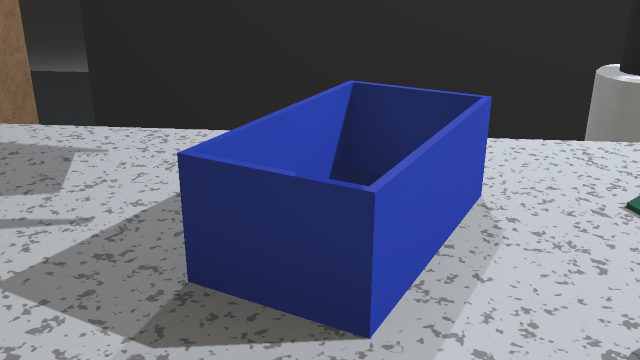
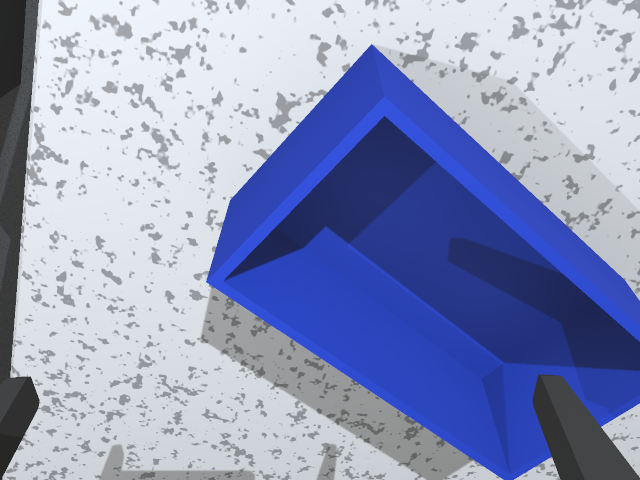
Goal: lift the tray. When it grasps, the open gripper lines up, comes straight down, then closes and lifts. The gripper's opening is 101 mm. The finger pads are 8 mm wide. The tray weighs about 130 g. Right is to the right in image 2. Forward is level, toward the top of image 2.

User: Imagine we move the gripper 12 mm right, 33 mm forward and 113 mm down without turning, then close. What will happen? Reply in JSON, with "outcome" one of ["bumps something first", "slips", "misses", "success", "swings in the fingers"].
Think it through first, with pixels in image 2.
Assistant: Open fingertips: [185, 69] and [490, 65]
Their height above the table: 21 mm
Way in: clear.
The fingers overlap it by 37 mm from their tips.
They meet a corner or a slope.
That's too steep for friction to hold.
Answer: {"outcome": "slips"}

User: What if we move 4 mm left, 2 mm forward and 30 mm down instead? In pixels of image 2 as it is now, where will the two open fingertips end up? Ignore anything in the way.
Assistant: [68, 290] and [484, 287]

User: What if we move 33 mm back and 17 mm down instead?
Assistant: [94, 431] and [491, 430]

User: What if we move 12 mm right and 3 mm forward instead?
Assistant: [89, 377] and [597, 375]
